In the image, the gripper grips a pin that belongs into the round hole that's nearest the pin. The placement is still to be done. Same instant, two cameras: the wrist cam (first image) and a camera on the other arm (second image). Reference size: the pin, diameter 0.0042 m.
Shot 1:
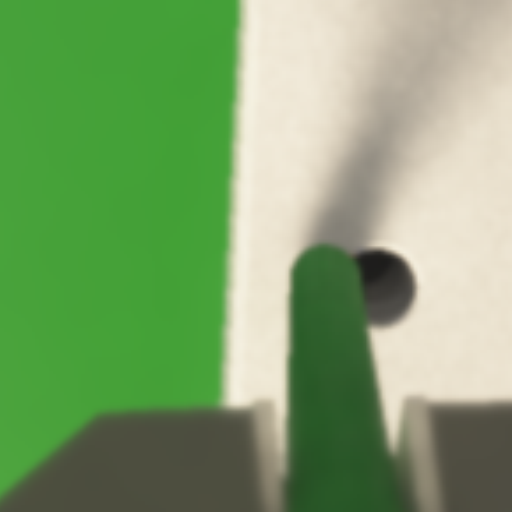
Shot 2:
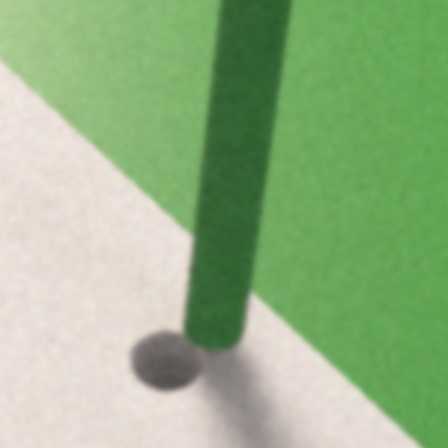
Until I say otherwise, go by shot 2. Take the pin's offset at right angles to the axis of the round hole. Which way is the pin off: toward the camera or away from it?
Away from the camera, 1.9 mm.
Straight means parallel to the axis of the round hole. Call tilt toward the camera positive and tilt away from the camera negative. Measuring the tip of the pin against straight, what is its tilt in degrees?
+2°
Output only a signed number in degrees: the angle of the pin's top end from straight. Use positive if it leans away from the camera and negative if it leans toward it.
2
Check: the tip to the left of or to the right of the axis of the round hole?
right
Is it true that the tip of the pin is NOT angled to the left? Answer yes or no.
no
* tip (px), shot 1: (324, 278)
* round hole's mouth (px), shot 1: (378, 286)
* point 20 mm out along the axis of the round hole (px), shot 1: (417, 355)
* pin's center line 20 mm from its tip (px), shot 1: (329, 347)
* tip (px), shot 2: (213, 327)
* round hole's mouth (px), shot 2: (167, 361)
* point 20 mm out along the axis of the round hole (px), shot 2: (179, 144)
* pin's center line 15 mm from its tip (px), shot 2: (235, 160)
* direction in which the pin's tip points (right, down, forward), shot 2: [-0.10, 0.77, 0.63]
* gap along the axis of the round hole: 1.4 mm
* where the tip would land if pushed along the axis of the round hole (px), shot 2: (212, 341)
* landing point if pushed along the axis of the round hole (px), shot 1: (322, 274)
